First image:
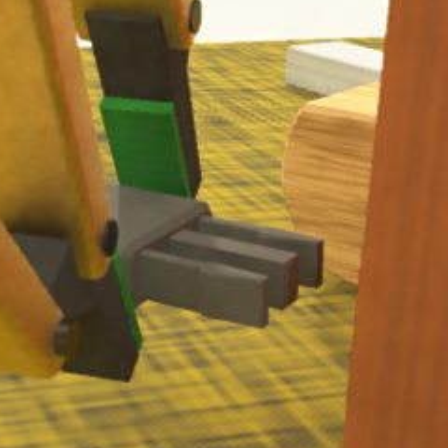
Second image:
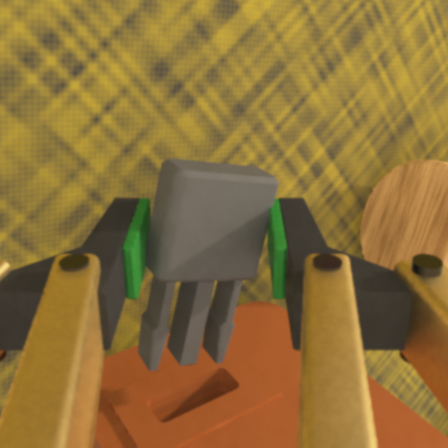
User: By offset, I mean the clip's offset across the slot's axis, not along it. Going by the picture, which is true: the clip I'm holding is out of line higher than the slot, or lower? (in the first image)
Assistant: lower

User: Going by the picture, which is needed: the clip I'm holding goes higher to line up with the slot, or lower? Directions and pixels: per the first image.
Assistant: higher

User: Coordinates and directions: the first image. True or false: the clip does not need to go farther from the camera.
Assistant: False

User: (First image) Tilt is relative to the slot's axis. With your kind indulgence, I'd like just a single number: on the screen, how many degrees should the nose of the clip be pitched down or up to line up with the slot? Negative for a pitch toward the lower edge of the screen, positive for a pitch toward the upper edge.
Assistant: +5°

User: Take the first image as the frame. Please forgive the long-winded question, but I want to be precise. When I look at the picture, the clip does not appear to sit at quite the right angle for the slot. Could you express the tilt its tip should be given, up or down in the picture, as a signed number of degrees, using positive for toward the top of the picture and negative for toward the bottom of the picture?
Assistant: +5°

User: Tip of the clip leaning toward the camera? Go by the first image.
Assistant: Yes

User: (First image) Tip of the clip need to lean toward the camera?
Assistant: No
